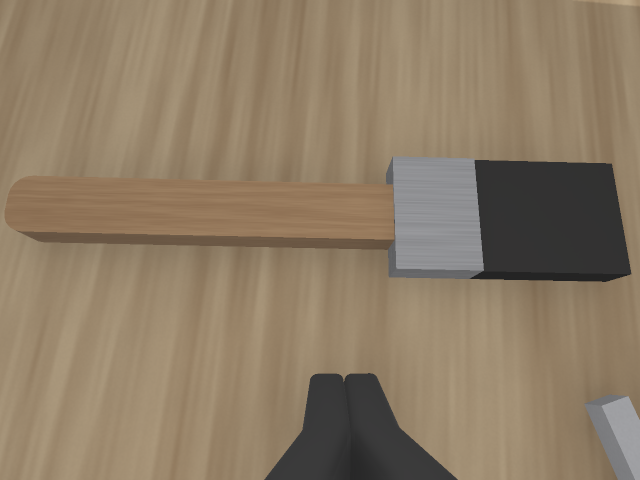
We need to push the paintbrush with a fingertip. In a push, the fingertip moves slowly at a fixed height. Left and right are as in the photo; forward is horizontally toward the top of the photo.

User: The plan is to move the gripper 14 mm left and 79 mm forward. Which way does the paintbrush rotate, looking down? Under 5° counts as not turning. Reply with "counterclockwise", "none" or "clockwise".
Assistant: clockwise
